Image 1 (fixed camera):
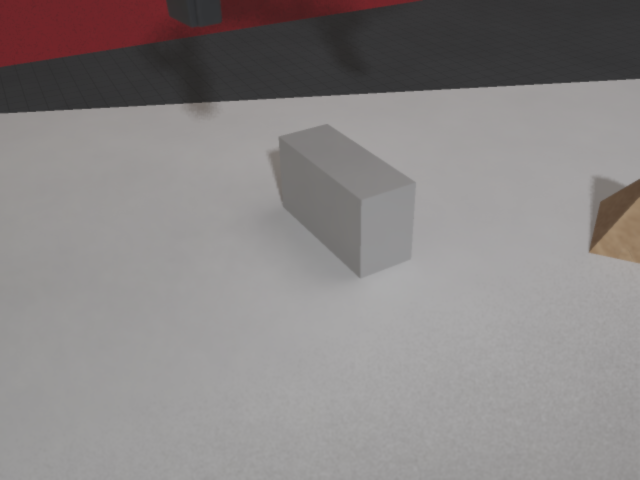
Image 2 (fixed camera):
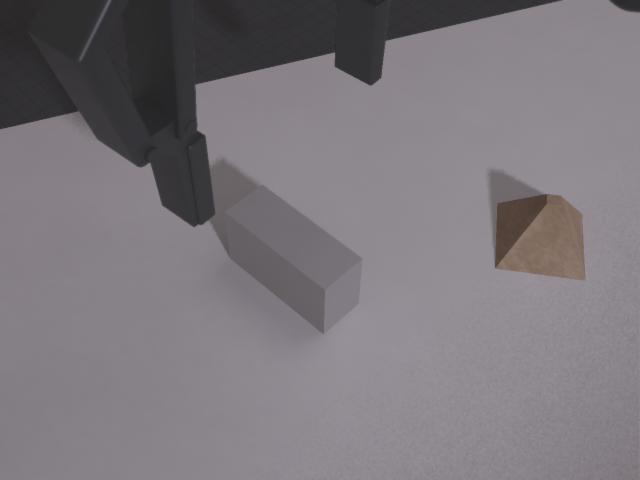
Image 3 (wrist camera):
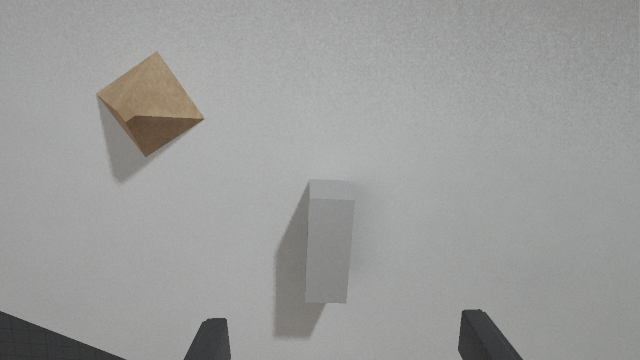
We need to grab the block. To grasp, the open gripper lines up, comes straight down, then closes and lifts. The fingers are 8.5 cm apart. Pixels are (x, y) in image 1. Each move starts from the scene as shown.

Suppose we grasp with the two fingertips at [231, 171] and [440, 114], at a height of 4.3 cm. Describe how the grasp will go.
The fingers miss it, and close on air.

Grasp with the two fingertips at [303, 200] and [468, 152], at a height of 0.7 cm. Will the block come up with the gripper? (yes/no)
no

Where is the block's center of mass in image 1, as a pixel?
[342, 195]

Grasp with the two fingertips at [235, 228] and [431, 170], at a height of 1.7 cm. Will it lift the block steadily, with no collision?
Yes

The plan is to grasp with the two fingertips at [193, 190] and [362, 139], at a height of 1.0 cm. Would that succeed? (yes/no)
no

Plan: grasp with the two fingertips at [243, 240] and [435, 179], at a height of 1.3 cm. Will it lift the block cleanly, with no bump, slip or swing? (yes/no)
yes
